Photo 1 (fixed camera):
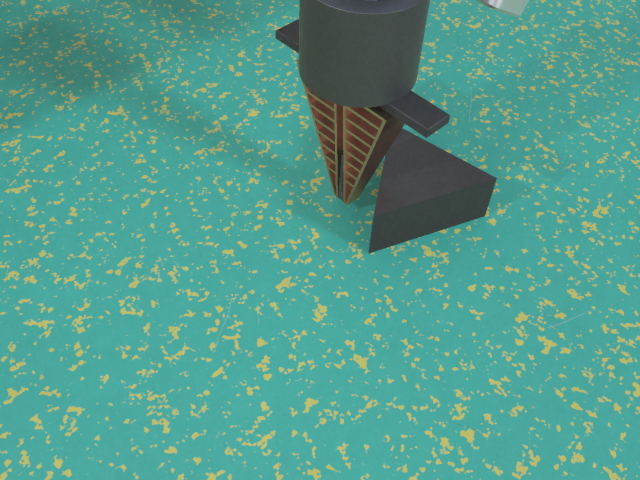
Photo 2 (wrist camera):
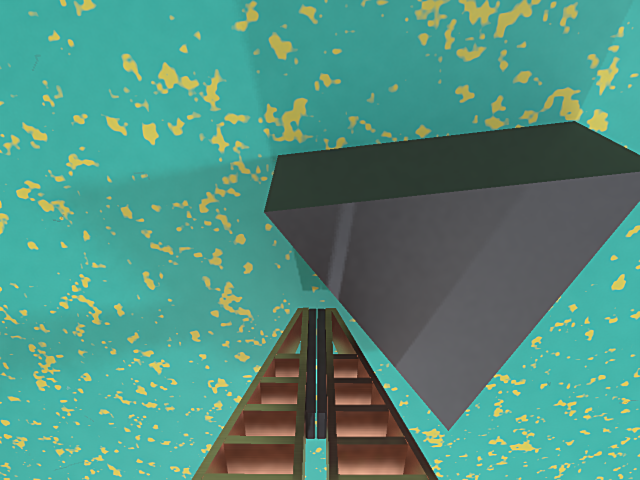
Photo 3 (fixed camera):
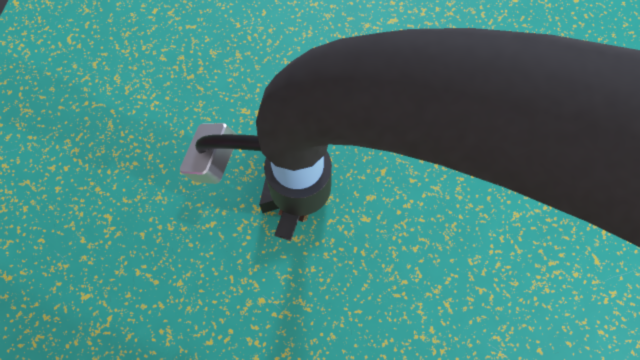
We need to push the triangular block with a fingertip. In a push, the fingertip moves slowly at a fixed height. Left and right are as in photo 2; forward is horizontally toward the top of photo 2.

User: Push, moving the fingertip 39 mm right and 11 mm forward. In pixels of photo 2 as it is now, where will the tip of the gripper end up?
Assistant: (446, 293)

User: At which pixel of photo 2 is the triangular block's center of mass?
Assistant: (437, 251)

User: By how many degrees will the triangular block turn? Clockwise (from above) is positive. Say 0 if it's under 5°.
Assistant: -41
